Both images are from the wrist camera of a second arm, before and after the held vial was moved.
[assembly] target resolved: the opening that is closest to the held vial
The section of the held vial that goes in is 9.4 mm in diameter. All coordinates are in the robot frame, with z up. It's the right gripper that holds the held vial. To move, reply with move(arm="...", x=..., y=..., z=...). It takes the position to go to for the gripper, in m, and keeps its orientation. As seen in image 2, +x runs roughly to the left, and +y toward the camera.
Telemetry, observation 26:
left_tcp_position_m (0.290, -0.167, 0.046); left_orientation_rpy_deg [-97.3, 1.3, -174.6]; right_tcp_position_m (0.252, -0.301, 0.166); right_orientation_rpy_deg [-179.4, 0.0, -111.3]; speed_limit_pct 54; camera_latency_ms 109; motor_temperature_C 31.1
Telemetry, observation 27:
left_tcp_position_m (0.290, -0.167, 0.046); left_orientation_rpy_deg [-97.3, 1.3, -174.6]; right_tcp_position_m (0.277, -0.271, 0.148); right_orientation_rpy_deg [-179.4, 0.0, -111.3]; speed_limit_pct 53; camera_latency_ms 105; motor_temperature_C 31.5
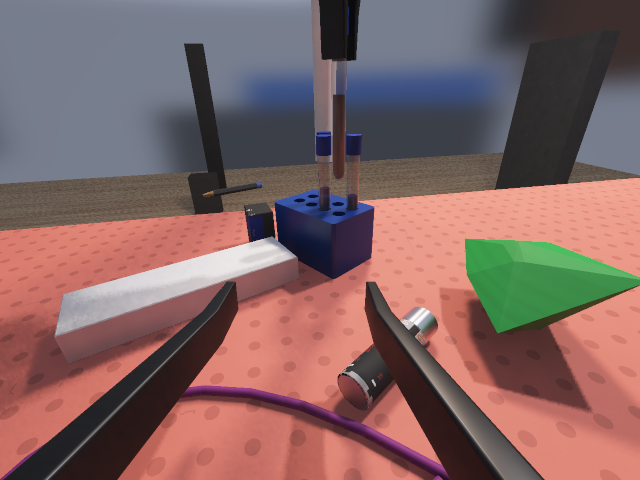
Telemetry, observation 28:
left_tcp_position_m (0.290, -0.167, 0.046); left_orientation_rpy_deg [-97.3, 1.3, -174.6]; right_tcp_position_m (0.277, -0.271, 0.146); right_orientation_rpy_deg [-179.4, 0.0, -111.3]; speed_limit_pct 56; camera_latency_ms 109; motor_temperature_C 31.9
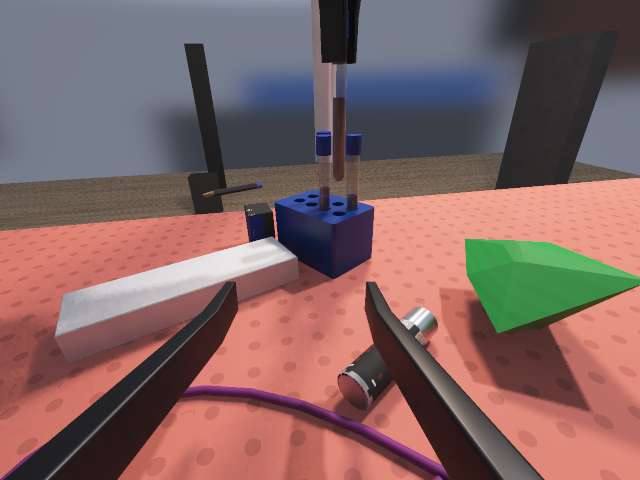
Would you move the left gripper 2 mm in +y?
move(arm="left", x=0.290, y=-0.165, z=0.046)

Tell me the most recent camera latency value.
109 ms

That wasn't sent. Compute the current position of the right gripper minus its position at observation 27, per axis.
(0.000, 0.000, -0.002)
